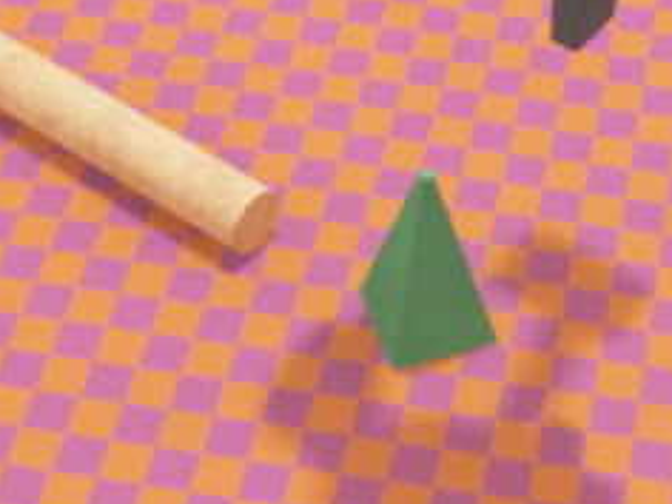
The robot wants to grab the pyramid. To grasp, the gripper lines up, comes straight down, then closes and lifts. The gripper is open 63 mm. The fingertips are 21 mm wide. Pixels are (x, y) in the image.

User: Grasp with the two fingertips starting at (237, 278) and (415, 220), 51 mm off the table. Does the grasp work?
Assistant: No
